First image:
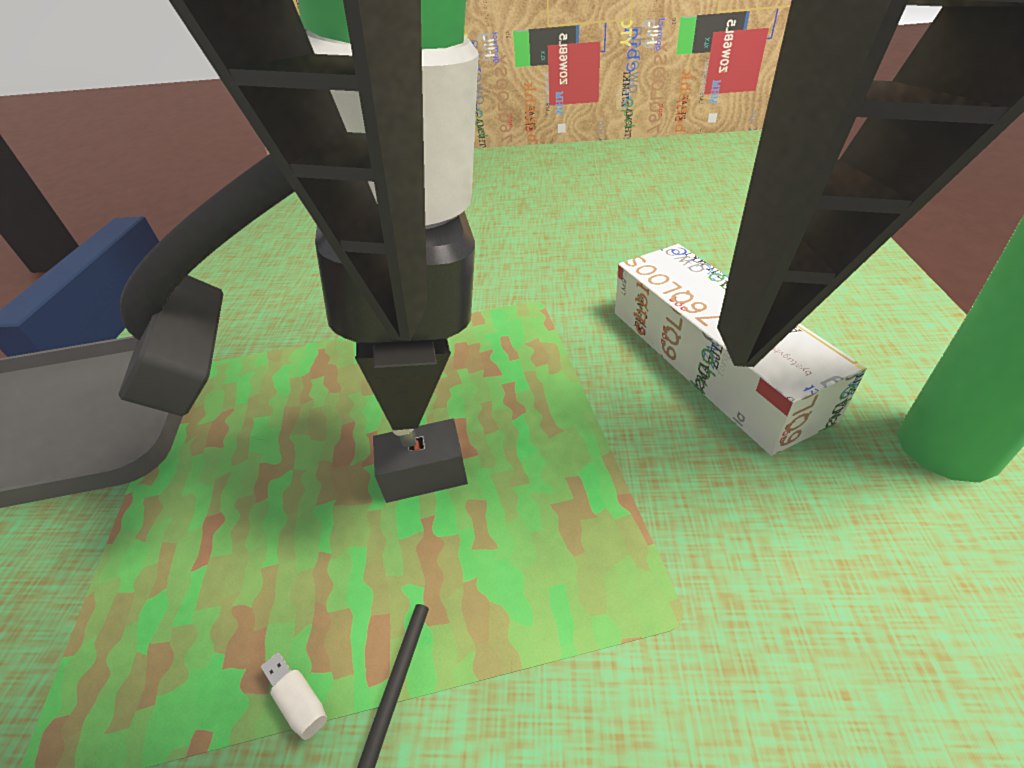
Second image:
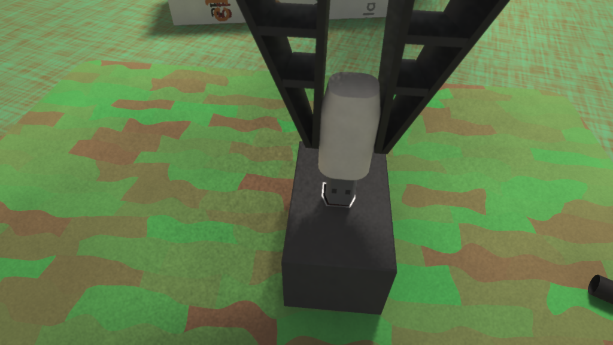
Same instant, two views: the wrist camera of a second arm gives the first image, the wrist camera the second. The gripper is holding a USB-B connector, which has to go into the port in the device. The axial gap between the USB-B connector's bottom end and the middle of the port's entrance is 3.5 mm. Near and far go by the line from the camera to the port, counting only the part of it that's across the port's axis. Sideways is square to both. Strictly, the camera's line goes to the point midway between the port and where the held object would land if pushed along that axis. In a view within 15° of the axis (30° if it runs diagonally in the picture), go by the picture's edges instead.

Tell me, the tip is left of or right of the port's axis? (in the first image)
Left
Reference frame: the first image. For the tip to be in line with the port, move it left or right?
Right
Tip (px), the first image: (409, 441)
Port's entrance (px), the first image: (416, 444)
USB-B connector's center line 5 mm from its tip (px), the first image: (407, 435)
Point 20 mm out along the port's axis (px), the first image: (408, 419)
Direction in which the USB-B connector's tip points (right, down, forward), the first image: [0.11, 0.72, 0.69]
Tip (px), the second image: (339, 194)
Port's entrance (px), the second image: (338, 194)
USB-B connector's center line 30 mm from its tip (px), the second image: (350, 107)
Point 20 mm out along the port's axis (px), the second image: (344, 142)
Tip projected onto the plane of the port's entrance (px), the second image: (338, 202)
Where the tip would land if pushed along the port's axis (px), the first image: (410, 445)
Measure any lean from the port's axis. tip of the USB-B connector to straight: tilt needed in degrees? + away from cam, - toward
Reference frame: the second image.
-2°
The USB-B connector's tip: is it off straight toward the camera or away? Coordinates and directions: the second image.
Away, by 2°.
